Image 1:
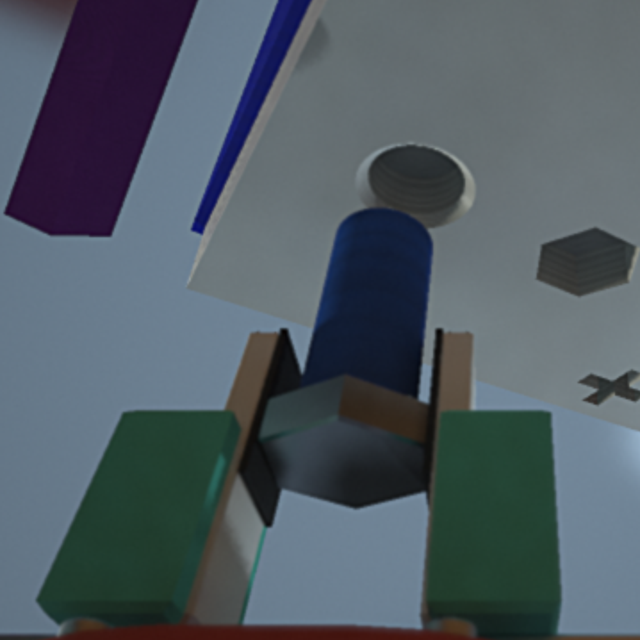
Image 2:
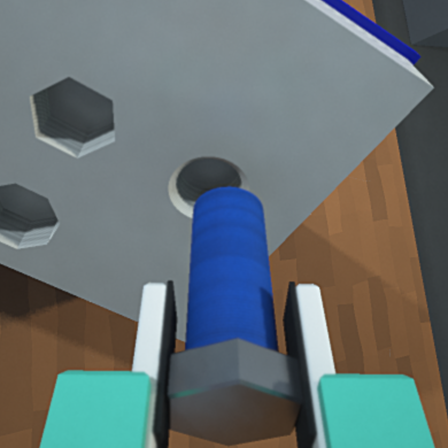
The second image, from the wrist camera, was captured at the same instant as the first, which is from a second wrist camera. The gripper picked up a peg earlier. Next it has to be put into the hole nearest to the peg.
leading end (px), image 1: (384, 245)
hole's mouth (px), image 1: (415, 189)
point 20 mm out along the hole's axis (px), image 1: (407, 272)
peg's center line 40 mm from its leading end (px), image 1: (354, 431)
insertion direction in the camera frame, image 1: [0.00, -0.82, 0.57]
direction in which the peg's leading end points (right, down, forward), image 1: [0.00, -0.75, 0.67]
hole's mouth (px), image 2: (208, 190)
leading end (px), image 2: (228, 212)
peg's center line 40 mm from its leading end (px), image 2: (232, 379)
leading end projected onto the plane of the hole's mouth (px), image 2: (227, 183)
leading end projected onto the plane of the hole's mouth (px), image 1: (390, 198)

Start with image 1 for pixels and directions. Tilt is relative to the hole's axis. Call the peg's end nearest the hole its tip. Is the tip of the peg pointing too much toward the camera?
No

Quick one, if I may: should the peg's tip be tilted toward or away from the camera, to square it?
Toward

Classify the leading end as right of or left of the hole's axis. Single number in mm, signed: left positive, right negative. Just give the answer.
4.6

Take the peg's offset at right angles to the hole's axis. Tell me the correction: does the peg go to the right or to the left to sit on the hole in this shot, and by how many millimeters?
To the right, 4.6 millimeters

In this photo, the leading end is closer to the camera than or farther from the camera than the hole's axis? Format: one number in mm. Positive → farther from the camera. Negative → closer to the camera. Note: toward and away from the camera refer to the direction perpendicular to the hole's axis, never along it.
3.4

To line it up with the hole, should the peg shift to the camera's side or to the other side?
the camera's side

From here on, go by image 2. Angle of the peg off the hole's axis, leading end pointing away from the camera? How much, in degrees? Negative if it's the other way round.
-7.1

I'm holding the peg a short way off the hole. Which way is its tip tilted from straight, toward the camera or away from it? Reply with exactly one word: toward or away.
toward

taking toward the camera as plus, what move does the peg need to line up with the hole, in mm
-2.4 mm

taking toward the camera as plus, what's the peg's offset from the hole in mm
+2.4 mm
